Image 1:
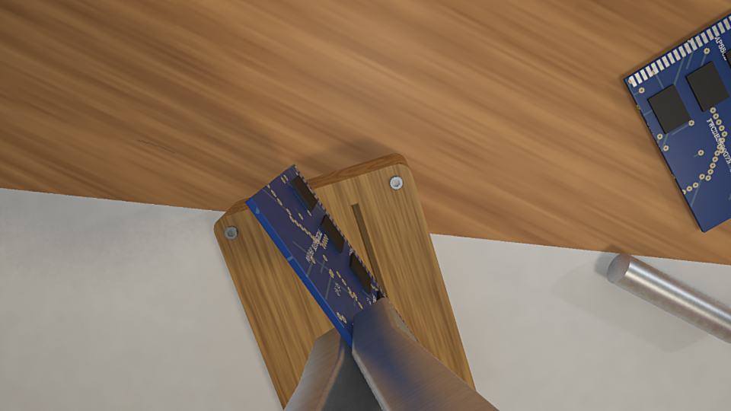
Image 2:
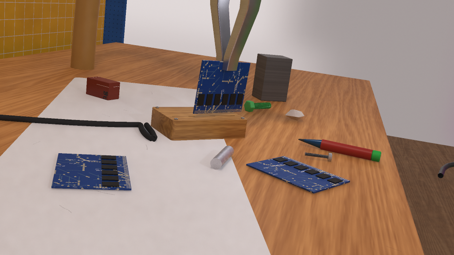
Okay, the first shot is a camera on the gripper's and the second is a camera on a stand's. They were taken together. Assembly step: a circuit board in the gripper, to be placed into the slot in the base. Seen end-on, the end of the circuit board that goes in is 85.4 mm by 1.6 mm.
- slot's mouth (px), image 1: (393, 324)
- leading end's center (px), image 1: (369, 275)
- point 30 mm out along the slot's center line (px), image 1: (398, 372)
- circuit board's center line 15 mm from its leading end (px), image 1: (369, 291)
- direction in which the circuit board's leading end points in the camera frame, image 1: [0.01, -0.18, 0.98]
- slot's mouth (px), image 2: (204, 115)
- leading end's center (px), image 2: (218, 112)
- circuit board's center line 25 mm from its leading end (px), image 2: (221, 92)
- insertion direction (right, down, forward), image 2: [-0.12, 0.96, 0.24]
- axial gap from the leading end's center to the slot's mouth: 3.5 mm
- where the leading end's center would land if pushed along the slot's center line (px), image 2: (217, 115)
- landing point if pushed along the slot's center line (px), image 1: (369, 272)

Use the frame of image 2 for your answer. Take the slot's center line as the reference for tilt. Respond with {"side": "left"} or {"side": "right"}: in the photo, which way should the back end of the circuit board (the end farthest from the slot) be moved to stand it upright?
{"side": "left"}

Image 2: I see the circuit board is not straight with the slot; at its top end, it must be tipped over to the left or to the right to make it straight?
It must be tipped to the left.

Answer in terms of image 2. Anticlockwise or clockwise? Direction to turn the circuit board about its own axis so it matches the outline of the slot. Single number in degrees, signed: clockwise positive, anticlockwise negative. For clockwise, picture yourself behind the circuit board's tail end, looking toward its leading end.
17

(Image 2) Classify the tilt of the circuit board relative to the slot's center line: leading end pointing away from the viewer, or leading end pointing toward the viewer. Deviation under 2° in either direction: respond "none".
none

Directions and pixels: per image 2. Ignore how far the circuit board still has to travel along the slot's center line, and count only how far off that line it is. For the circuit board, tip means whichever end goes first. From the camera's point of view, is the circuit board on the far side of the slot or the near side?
The far side

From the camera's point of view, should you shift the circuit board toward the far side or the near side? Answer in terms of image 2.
The near side

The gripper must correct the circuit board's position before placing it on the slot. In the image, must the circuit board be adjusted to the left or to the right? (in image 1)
To the right
